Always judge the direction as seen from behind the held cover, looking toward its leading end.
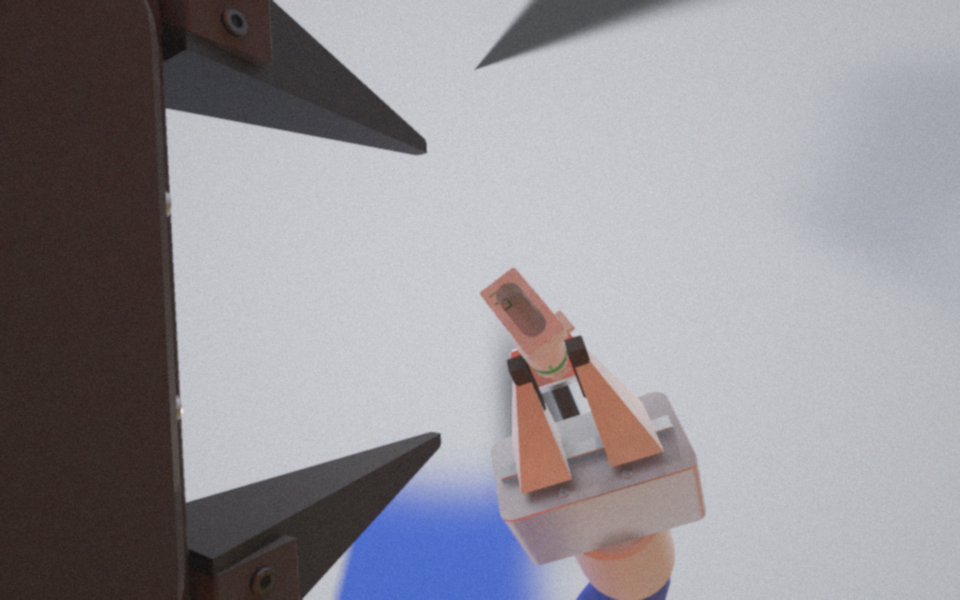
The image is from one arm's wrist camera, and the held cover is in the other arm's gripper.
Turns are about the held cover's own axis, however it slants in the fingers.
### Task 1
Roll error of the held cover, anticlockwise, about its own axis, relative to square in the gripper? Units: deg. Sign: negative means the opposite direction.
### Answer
-20

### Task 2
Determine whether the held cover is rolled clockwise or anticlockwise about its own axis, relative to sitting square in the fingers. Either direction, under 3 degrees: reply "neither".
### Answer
clockwise
